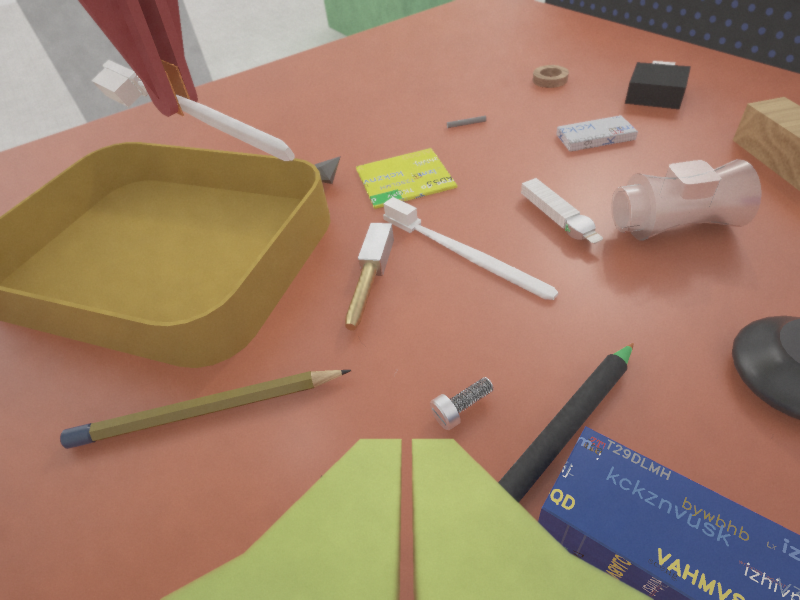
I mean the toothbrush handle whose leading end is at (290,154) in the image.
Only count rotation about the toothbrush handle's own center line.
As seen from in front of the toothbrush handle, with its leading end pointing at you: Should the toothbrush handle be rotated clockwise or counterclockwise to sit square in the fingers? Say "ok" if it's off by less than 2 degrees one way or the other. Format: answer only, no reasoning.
Clockwise
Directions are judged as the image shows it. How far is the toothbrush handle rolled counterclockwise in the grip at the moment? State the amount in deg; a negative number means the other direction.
+19
